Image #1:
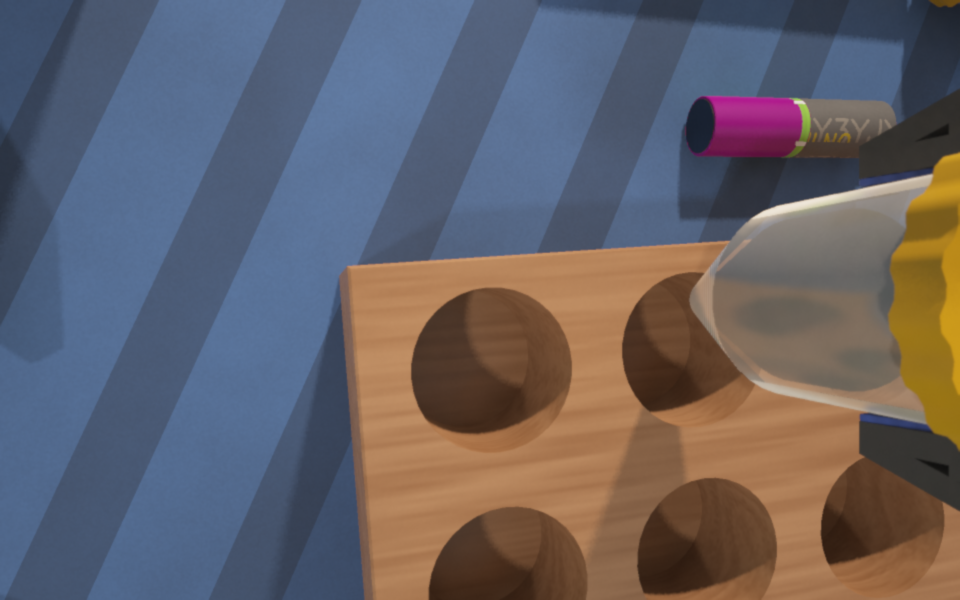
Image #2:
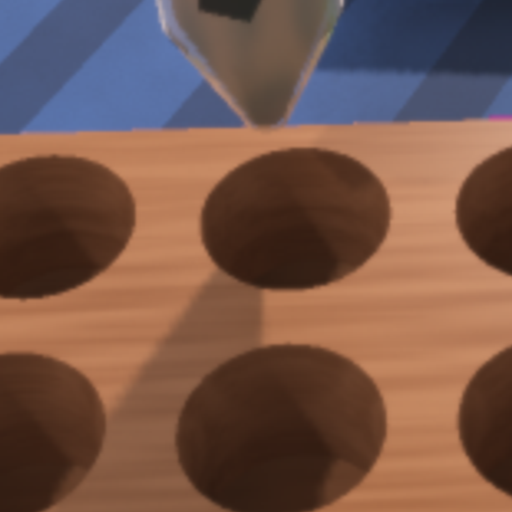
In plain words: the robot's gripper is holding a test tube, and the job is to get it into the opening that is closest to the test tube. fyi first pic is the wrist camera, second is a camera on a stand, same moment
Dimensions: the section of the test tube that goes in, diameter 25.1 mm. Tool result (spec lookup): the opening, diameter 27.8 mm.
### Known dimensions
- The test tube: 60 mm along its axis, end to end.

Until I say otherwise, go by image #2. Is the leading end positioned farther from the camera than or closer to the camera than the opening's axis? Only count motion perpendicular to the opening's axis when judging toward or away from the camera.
Farther
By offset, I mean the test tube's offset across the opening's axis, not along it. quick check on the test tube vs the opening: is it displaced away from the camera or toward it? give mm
away from the camera, 10 mm
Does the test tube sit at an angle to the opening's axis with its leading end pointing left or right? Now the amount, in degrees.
0°
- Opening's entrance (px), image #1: (694, 349)
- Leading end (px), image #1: (707, 299)
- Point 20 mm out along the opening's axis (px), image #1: (762, 358)
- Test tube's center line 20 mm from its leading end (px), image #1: (786, 299)
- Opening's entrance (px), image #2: (295, 216)
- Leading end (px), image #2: (267, 117)
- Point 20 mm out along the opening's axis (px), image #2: (283, 121)
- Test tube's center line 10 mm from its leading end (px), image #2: (260, 68)
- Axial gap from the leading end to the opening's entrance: 12 mm
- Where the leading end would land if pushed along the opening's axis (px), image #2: (274, 171)
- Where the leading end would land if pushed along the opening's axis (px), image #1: (672, 299)
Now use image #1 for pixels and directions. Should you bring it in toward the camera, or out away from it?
Out away from it
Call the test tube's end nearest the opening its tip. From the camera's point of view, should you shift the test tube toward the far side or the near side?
The far side
